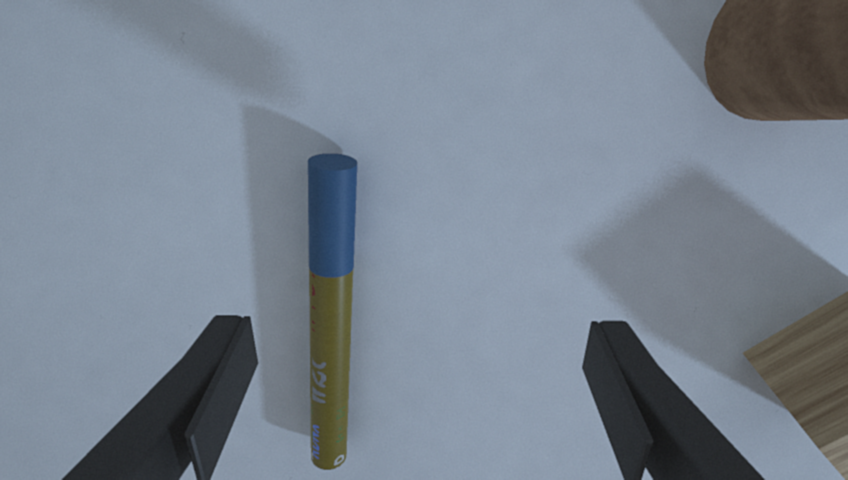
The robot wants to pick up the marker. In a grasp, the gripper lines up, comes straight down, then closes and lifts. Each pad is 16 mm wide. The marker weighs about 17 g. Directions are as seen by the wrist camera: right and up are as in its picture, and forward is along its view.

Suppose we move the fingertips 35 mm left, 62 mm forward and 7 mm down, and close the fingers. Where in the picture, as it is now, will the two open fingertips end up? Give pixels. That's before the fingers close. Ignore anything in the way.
(214, 327) and (447, 331)

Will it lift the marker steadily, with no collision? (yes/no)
yes

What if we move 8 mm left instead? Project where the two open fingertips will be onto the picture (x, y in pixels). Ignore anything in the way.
(226, 339) and (557, 344)

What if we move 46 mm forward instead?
(295, 315) and (547, 319)

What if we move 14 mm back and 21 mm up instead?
(236, 264) and (603, 269)

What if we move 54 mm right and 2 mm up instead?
(449, 330) and (780, 335)

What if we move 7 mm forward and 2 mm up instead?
(262, 327) and (578, 331)
